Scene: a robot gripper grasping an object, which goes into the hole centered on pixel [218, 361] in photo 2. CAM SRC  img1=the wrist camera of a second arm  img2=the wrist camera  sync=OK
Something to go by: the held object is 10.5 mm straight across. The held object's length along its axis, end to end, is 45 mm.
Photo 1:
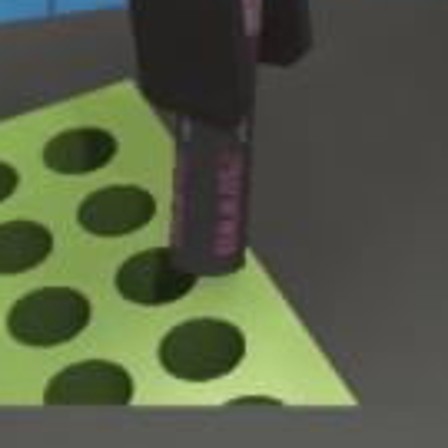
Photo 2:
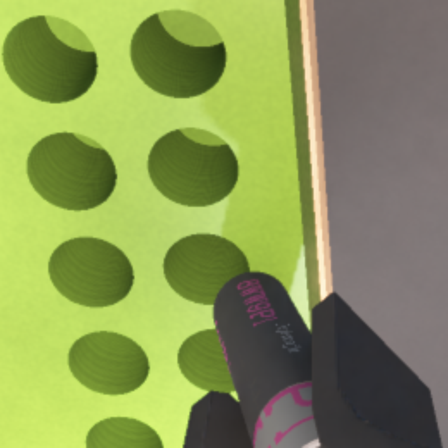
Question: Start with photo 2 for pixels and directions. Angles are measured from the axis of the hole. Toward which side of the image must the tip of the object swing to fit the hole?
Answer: Right
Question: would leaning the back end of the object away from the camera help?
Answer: yes
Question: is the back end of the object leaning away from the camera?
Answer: no
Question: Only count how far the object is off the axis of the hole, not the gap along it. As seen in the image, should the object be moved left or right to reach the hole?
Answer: Left
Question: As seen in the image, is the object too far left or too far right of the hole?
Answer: Too far right
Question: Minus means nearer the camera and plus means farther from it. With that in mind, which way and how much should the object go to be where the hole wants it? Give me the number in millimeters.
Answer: +12.7 mm
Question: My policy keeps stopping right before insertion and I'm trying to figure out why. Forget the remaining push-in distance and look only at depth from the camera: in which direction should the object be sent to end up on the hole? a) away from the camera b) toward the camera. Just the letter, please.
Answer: a
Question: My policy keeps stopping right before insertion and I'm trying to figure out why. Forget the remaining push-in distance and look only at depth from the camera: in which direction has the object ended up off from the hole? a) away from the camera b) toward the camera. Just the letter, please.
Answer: b
